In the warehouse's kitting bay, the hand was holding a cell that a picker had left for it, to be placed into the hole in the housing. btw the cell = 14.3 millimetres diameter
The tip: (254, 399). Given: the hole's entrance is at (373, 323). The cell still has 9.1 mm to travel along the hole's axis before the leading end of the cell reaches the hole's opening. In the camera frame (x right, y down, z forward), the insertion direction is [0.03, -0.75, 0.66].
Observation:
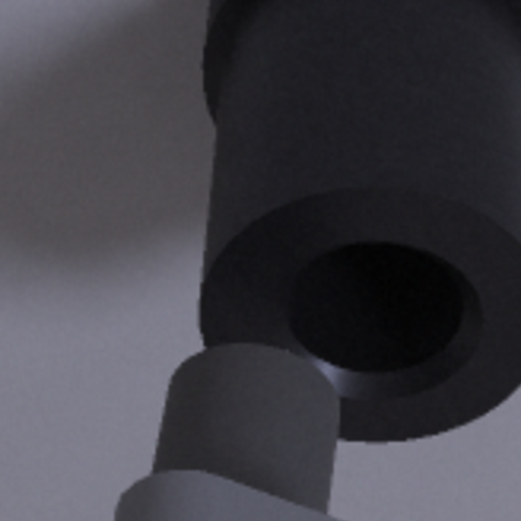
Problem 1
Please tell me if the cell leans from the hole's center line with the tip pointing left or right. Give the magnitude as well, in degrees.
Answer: 4° right
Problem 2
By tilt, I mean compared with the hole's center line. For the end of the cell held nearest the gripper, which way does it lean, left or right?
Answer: left
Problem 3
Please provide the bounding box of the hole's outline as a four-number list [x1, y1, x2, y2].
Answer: [284, 256, 463, 386]
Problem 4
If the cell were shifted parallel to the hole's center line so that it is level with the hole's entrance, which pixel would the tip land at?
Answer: (259, 322)
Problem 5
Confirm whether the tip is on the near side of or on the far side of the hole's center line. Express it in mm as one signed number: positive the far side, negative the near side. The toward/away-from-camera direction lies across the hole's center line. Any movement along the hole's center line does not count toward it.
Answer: 0.4
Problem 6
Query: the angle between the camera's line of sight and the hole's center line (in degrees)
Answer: 44
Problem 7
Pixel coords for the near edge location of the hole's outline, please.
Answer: (378, 256)
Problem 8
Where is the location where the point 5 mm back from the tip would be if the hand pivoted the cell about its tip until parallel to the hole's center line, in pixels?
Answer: (251, 444)
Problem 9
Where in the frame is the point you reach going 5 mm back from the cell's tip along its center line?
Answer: (247, 446)
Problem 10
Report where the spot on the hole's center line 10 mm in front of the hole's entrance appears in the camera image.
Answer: (373, 408)
